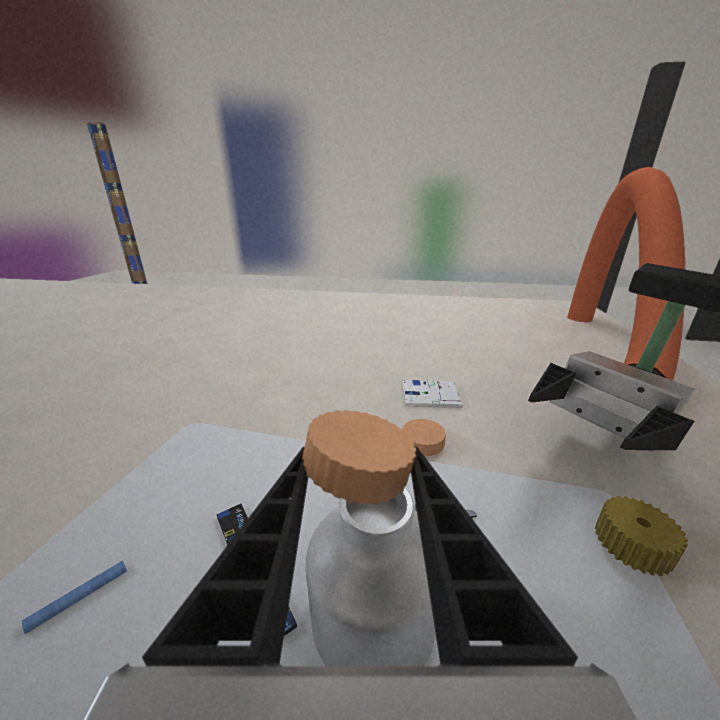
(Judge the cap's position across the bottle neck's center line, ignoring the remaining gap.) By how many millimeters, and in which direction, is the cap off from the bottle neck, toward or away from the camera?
14.7 mm toward the camera

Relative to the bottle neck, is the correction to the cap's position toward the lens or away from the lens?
Away from the lens

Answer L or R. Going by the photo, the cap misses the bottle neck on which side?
L

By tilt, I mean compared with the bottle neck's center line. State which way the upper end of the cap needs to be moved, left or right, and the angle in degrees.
Left, 12 degrees

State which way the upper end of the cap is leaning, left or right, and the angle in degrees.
Right, 12 degrees

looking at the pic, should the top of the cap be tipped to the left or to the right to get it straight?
left

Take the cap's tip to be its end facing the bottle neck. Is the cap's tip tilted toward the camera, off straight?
Yes.
